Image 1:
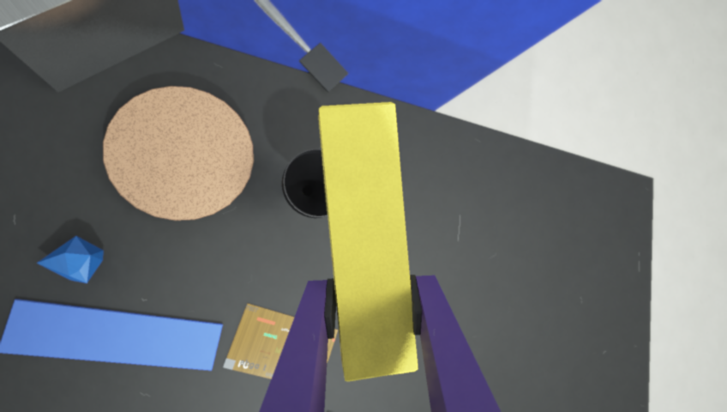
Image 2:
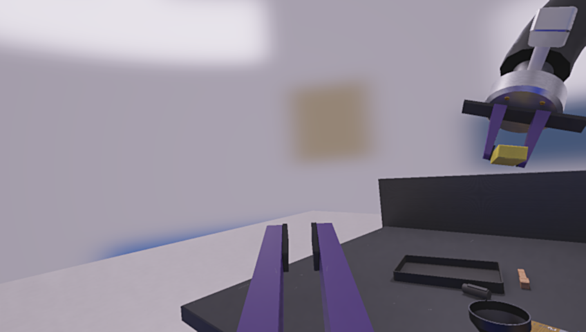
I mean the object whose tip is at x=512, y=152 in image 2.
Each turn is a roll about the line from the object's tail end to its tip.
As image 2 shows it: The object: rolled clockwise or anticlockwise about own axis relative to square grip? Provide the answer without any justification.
Anticlockwise
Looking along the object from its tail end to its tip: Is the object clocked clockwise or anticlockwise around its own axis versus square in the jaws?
Clockwise
